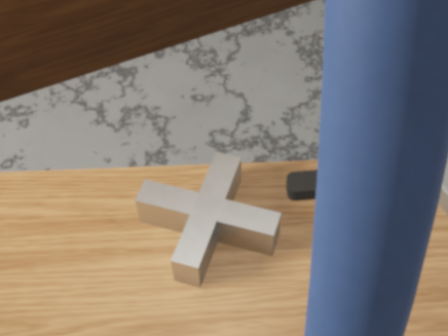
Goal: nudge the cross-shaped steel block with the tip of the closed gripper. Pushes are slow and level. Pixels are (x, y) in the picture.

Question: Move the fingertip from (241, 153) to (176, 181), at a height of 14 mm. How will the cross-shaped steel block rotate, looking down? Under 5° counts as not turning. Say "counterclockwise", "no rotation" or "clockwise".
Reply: counterclockwise
